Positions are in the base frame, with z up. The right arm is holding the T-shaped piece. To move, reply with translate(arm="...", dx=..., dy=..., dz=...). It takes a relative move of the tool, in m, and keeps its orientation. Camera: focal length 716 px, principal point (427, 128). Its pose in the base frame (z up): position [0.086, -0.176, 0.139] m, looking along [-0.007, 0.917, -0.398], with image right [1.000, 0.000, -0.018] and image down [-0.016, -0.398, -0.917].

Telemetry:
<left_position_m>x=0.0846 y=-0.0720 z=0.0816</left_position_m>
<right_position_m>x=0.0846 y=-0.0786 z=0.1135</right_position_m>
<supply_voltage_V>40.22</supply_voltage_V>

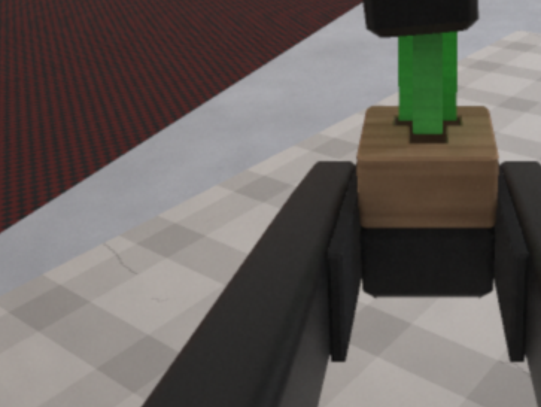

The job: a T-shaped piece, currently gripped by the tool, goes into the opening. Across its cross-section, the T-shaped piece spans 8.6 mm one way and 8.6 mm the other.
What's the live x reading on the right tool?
0.0846
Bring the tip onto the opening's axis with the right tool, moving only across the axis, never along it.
translate(arm="right", dx=0.0000, dy=0.0000, dz=0.0000)
